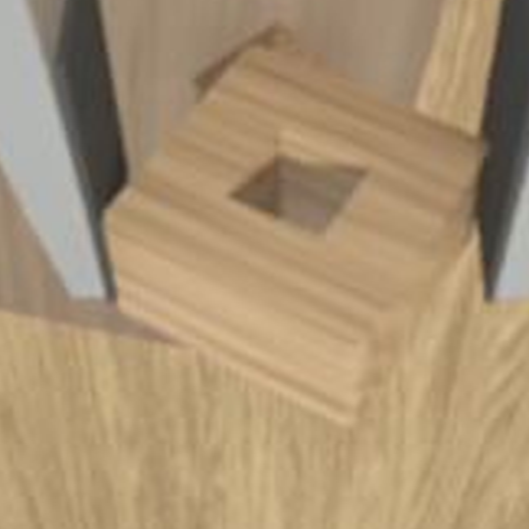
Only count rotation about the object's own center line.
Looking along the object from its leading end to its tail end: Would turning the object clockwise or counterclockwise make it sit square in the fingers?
Clockwise
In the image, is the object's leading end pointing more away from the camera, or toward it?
Away
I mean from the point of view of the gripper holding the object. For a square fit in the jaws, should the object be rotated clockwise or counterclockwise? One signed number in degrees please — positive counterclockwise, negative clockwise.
30
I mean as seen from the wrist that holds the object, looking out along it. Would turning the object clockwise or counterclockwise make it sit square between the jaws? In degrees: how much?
30° counterclockwise
